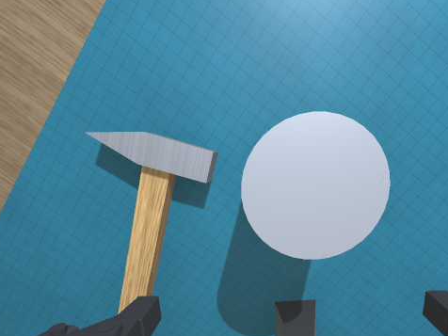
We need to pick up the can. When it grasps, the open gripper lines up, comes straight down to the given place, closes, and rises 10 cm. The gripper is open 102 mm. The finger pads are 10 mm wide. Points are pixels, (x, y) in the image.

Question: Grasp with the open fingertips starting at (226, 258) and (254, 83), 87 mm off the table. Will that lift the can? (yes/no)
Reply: no
